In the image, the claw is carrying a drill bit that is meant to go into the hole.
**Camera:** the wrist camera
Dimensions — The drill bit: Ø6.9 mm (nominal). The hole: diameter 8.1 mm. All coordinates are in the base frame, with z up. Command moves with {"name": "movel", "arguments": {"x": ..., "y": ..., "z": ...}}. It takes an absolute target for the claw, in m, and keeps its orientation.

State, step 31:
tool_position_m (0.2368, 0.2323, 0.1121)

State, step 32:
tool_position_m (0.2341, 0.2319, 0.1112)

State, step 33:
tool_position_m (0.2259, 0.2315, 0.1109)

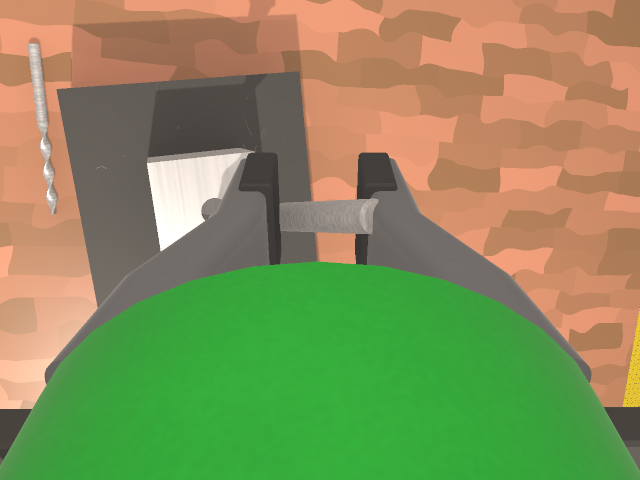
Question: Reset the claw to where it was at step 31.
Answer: {"name": "movel", "arguments": {"x": 0.2368, "y": 0.2323, "z": 0.1121}}
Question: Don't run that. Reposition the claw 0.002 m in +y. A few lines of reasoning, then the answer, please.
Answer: Now at (0.2259, 0.2315, 0.1109)
Move by (0.0000, 0.0020, 0.0000)
x: 0.2259 + 0.0000 = 0.2259
y: 0.2315 + 0.0020 = 0.2335
z: 0.1109 + 0.0000 = 0.1109
Answer: {"name": "movel", "arguments": {"x": 0.2259, "y": 0.2335, "z": 0.1109}}
